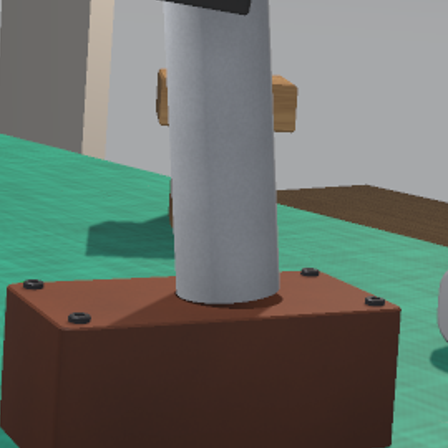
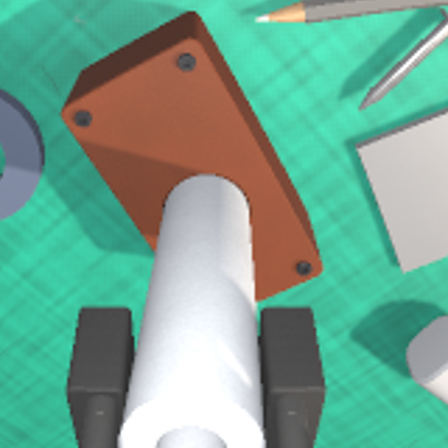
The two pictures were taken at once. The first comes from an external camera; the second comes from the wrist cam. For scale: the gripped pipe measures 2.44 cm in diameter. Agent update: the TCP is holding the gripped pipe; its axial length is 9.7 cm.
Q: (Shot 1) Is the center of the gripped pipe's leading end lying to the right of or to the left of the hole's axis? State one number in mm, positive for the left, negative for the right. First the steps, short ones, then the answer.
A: Leading end at (228, 289), hole at (228, 295)
Gap along the axis ≈ 1.5 mm
Pushed straight in, it lands at (227, 295)
Its miss has a component of 1.0 px to the left
Scale that way ≈ 4.24 px/mm
Offset = 1.0 / 4.24 = 0.2 mm
=> 0.2
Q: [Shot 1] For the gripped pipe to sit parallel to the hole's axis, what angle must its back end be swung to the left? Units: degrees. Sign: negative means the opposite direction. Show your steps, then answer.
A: Leading end at (228, 289)
50 mm back along its center line: (219, 80)
If it were straight, that would be at (242, 79)
The difference has a component of 22.4 px to the left
At about 4.29 px/mm, that's 22.4 / 4.29 = 5.2 mm
Its back end leans asin(5.2 / 50) = 6° that way, so its leading end points to the right
=> -6
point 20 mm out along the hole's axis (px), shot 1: (234, 212)
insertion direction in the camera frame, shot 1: [-0.07, 1.00, 0.06]
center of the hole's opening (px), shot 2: (206, 212)
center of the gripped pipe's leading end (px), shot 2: (206, 214)
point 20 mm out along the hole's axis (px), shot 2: (207, 250)
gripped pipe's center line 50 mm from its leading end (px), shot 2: (200, 305)
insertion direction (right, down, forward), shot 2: [0.00, -0.58, 0.82]
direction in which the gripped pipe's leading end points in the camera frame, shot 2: [0.04, -0.49, 0.87]
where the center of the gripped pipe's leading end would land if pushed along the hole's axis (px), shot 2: (206, 212)
